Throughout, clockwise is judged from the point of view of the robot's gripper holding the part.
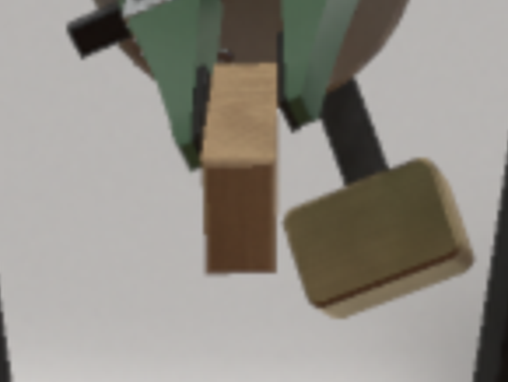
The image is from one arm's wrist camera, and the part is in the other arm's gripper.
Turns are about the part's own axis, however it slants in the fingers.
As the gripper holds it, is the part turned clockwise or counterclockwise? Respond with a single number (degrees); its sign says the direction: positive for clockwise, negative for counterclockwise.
-23
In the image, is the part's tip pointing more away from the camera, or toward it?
Toward
